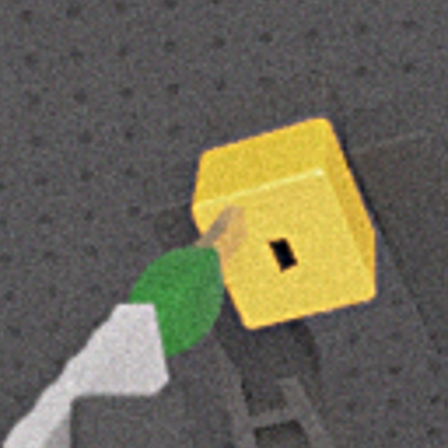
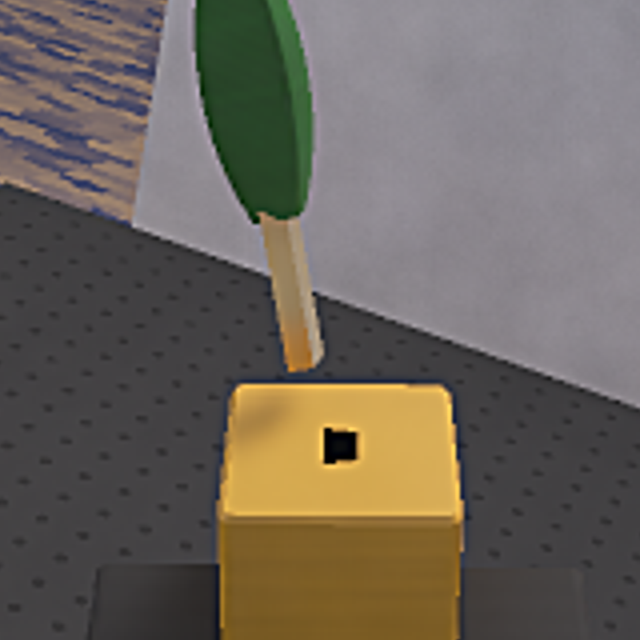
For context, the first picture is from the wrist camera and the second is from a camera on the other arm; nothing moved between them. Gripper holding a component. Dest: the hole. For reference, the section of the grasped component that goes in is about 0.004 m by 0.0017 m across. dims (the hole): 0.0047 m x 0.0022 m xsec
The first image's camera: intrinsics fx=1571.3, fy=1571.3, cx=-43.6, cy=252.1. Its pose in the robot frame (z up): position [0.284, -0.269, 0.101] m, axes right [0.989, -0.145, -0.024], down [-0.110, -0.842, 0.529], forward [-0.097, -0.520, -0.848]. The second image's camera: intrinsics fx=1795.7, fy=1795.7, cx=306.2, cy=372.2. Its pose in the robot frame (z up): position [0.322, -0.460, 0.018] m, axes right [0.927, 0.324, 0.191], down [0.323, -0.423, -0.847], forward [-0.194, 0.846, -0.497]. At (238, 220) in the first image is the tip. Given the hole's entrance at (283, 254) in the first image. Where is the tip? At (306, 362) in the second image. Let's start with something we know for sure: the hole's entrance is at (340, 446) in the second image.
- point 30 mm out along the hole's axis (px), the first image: (268, 435)
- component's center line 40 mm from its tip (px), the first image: (92, 407)
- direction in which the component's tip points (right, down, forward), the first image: [0.45, -0.42, 0.79]
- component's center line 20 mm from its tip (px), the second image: (252, 69)
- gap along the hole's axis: 2.4 mm
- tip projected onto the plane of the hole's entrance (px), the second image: (307, 394)
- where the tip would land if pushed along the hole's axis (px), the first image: (240, 208)
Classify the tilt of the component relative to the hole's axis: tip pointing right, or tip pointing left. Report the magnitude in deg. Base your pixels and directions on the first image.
right, 15°
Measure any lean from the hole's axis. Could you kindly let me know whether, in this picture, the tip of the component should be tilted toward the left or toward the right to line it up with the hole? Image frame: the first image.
The tip should be tilted toward the left.
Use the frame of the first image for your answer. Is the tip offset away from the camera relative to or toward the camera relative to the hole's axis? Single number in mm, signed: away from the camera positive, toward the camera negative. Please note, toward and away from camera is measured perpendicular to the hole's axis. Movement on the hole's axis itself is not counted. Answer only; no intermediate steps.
-5.3
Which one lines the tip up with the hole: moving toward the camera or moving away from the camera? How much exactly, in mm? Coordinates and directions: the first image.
away, 5.3 mm
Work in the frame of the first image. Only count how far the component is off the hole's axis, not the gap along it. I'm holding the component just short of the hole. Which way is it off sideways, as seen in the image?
Left.
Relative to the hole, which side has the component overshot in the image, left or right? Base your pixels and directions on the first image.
Left
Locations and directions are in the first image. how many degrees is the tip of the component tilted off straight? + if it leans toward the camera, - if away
-7°
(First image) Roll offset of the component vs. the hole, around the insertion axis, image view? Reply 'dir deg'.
cw 10
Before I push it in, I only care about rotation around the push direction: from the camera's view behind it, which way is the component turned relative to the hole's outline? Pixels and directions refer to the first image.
Clockwise
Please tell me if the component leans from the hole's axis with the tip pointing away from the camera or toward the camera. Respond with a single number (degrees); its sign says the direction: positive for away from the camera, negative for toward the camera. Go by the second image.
-13
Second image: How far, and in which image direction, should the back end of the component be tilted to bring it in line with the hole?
10° to the right
